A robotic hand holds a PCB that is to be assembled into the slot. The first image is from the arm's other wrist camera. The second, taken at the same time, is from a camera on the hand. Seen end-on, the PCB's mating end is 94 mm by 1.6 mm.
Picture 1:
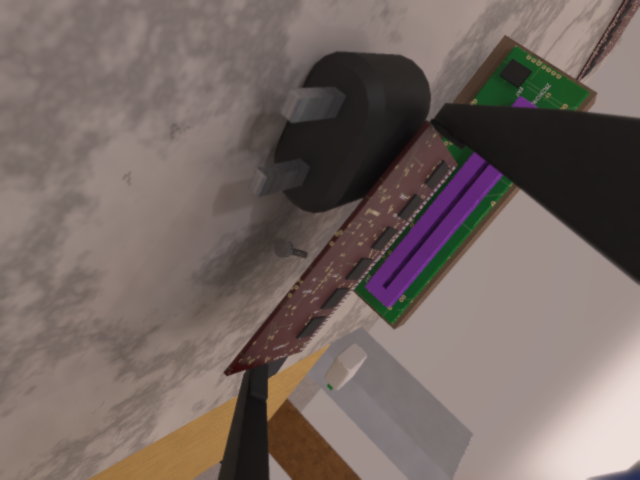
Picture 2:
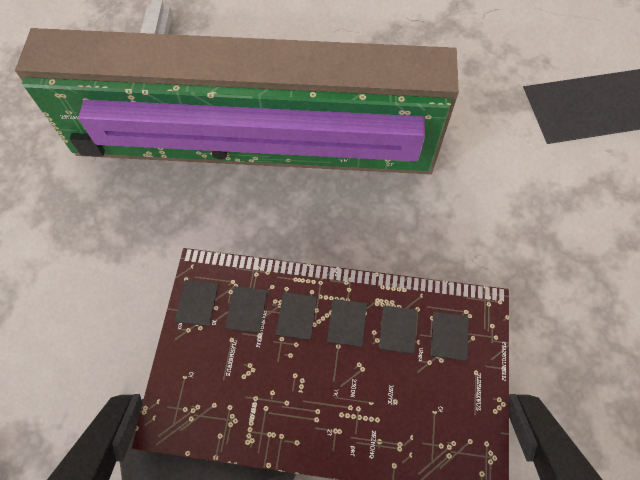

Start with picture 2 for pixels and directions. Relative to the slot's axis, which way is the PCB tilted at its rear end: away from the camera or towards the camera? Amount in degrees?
1° away
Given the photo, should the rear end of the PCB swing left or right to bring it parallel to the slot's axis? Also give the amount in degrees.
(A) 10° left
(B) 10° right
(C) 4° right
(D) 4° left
C
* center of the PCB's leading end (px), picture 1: (374, 261)
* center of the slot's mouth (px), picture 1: (450, 207)
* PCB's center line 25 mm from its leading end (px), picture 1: (354, 259)
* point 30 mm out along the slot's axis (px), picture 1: (435, 202)
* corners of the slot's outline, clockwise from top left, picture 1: (519, 119), (524, 122), (387, 287), (383, 283)
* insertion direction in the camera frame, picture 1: [0.42, 0.01, 0.91]
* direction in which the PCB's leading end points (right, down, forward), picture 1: [0.38, 0.07, 0.92]
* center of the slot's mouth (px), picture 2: (252, 140)
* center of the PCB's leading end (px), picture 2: (343, 268)
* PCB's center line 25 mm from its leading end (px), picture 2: (332, 354)
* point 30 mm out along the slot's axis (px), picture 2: (241, 224)
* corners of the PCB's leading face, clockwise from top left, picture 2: (191, 248), (500, 287), (498, 289), (192, 250)
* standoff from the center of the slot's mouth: 42 mm
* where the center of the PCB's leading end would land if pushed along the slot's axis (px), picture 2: (349, 148)
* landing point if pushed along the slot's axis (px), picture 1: (403, 258)
